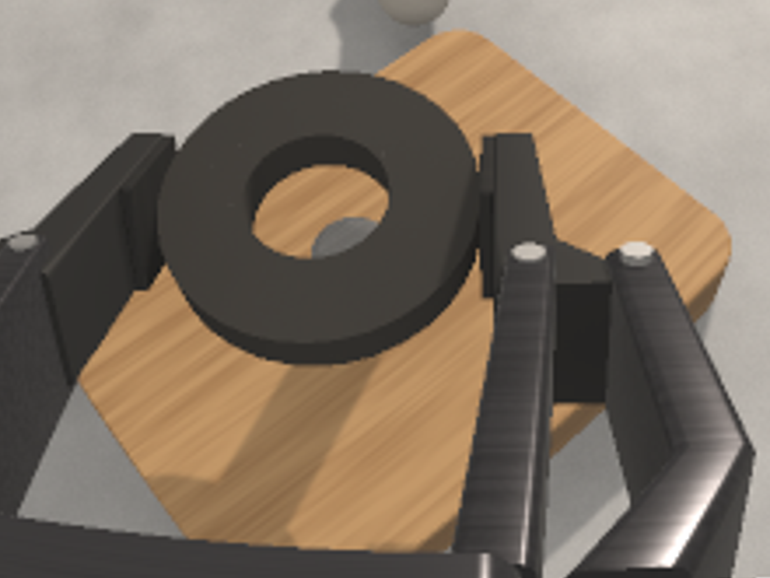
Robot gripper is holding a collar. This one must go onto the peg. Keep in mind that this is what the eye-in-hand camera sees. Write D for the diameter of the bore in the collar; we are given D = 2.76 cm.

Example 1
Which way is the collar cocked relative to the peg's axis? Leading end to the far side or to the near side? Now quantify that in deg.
Near side, 0.2°

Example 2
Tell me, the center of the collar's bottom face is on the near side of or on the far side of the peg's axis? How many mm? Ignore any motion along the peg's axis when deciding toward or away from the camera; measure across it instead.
Near side, 0.4 mm

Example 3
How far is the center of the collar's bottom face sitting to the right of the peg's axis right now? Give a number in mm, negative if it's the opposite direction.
-4.1

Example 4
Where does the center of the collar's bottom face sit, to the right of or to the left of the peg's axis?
Left

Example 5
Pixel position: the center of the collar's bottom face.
(323, 222)

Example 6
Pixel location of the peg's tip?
(350, 246)

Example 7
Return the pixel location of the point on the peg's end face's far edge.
(344, 220)

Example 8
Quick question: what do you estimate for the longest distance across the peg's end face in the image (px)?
64 px

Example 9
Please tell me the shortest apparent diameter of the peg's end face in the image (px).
54 px

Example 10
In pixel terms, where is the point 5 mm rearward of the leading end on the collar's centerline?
(319, 208)

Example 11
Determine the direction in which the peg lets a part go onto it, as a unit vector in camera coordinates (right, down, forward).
[0.01, 0.68, 0.74]

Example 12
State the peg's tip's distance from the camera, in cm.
19.7 cm

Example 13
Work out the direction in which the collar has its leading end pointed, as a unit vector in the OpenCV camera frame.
[0.02, 0.68, 0.74]

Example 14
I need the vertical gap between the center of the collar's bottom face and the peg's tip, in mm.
11.2 mm
